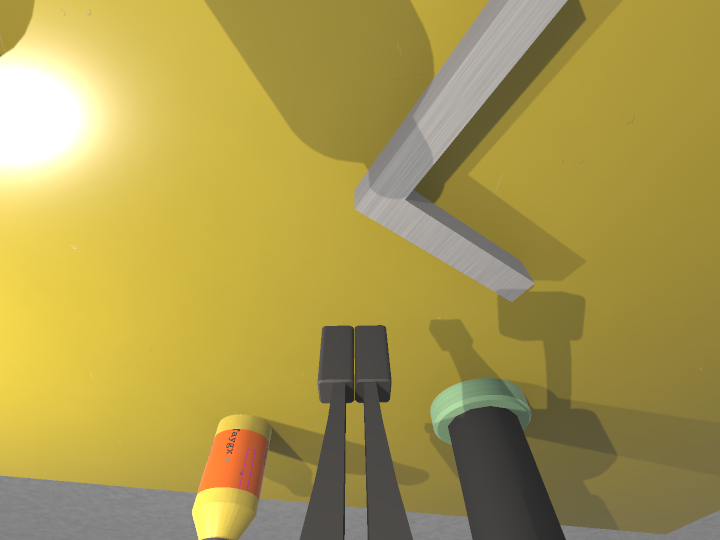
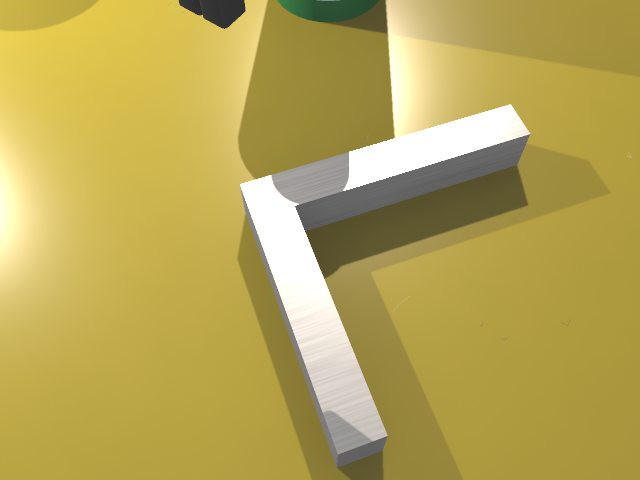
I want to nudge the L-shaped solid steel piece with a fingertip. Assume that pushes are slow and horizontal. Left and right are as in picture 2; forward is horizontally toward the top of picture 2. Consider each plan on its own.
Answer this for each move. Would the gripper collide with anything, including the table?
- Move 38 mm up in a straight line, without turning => No.
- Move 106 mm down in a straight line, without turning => Yes.
